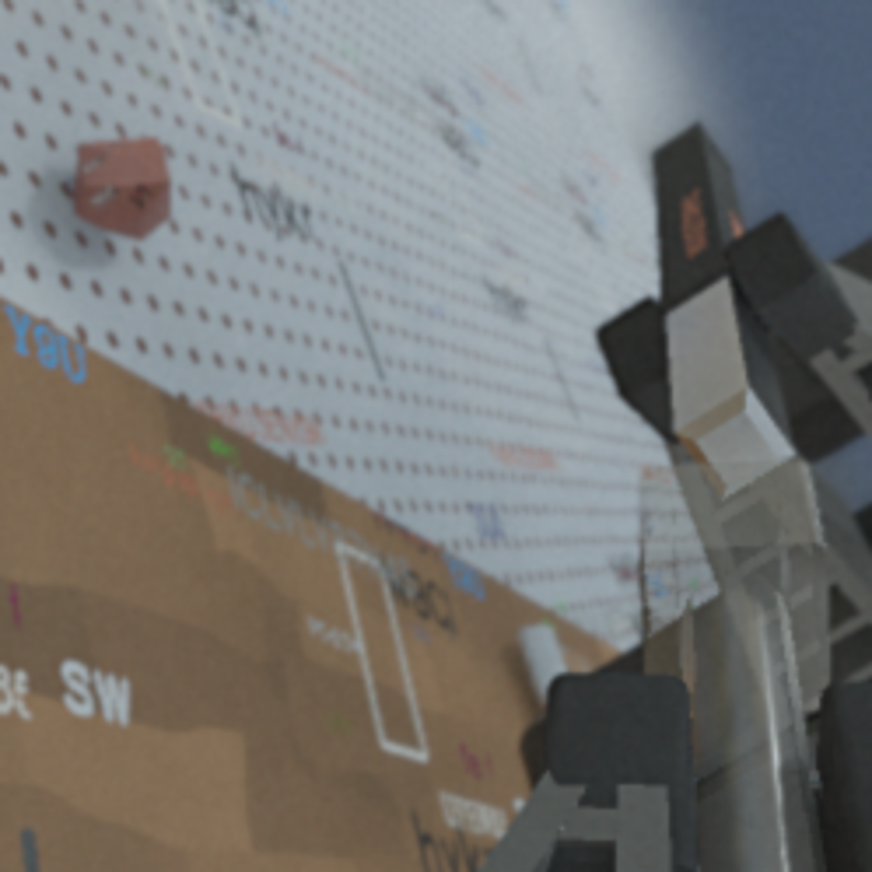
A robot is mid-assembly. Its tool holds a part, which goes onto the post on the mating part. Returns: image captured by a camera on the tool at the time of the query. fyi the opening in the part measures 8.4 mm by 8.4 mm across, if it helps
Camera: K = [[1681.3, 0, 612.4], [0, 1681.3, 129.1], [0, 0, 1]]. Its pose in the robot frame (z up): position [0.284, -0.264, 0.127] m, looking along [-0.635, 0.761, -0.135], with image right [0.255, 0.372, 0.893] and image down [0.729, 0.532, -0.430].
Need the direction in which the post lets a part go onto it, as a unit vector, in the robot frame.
[-0.77, 0.63, -0.03]
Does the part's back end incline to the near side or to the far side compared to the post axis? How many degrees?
Far side, 2 degrees
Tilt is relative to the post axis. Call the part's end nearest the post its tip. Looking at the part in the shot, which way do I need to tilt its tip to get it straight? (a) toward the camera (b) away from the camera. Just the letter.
b
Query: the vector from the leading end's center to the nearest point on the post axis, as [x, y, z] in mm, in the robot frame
[1.2, 1.5, 1.3]
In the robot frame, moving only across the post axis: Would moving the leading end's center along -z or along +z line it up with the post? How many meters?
+z, 0.0013 m
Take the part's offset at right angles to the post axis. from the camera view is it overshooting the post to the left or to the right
to the left
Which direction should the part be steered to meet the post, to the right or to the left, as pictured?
It should be steered to the right.
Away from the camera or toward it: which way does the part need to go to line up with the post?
away
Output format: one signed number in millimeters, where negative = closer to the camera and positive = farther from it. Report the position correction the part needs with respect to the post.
1.4
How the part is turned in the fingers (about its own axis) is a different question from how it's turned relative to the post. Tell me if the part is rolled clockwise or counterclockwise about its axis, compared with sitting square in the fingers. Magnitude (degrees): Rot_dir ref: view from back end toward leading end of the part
Counterclockwise, 5 degrees
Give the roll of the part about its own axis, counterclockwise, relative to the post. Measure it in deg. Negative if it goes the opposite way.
-31
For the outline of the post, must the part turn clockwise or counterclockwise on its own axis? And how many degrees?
Counterclockwise, 31 degrees
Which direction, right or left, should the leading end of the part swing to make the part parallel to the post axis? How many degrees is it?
Left, 1 degree
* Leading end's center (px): [727, 538]
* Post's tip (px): [736, 449]
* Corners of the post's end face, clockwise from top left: [695, 441], [744, 410], [776, 456], [727, 487]
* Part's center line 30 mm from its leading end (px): [747, 767]
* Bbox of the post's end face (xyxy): [695, 410, 776, 487]
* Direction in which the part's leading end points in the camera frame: [0.02, -0.25, 0.97]
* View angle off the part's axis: 28 degrees
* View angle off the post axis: 23 degrees
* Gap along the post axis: 0.0205 m
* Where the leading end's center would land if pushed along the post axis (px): [714, 437]
